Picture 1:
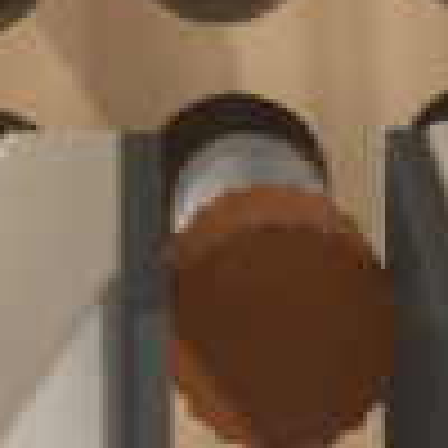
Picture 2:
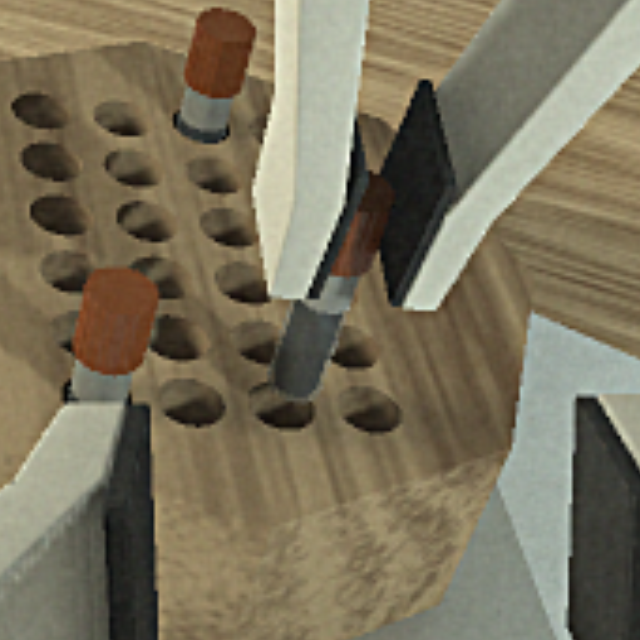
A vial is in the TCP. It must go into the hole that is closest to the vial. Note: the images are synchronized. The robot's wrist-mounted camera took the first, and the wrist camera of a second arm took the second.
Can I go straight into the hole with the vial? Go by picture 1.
Yes. It's lined up and straight, so push it straight in.
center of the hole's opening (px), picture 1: (235, 186)
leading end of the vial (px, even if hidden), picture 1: (248, 207)
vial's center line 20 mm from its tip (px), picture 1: (262, 260)
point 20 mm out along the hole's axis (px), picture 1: (247, 235)
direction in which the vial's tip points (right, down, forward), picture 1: [-0.02, -0.17, 0.98]
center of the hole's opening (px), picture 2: (281, 405)
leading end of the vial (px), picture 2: (292, 385)
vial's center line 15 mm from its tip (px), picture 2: (313, 322)
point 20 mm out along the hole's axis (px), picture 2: (309, 322)
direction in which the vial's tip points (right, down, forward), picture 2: [-0.25, 0.69, 0.68]
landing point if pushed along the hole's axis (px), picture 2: (285, 408)
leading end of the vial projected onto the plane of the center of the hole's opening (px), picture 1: (244, 194)
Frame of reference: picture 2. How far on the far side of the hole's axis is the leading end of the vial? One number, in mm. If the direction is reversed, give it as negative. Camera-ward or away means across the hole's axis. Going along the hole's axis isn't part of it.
-0.3
